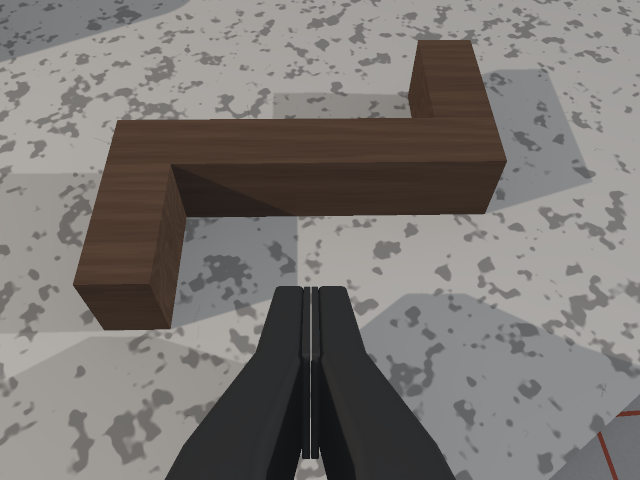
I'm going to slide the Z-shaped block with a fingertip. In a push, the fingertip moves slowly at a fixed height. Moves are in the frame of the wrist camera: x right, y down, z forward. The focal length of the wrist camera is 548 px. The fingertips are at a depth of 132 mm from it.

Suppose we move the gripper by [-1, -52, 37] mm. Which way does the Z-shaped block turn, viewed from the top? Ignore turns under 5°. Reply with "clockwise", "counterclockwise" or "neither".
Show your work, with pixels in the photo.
The push goes from [310, 330] to [308, 142].
In the photo, it goes mostly up.
The center of mass is at [307, 168]. Projected to the push's height, it's at [307, 163].
The push's line passes through the center of mass.
Pushing up, through the center of mass, slides it with almost no turn.
Answer: neither

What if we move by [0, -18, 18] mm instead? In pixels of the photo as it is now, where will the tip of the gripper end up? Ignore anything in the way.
[312, 255]

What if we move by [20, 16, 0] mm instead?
[392, 398]
